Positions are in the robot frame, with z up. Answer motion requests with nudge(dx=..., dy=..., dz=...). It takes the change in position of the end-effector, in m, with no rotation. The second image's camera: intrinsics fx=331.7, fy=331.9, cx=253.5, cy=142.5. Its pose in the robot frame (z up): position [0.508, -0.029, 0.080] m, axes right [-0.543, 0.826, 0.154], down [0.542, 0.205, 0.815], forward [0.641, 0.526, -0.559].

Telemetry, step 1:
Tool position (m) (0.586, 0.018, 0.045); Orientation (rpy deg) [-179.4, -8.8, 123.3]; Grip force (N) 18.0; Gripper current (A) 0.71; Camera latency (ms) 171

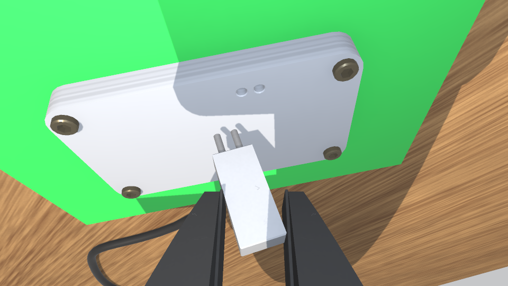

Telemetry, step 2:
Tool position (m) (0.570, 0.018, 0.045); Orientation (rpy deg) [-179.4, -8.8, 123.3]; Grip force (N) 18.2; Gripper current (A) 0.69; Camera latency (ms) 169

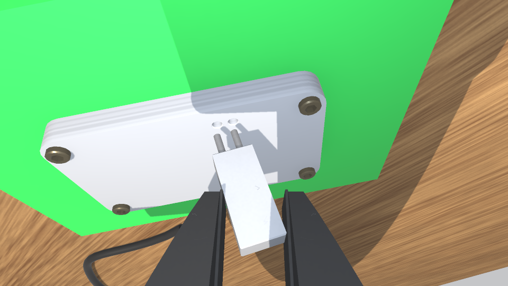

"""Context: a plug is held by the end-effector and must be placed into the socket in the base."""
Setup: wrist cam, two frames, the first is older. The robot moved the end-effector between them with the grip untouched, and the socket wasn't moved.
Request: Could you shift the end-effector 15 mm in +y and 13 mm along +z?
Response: nudge(dx=0.000, dy=0.015, dz=0.013)
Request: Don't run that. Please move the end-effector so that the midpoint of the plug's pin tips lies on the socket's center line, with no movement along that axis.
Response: nudge(dx=0.003, dy=0.003, dz=0.000)
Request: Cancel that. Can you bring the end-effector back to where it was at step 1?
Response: nudge(dx=0.016, dy=0.000, dz=0.000)
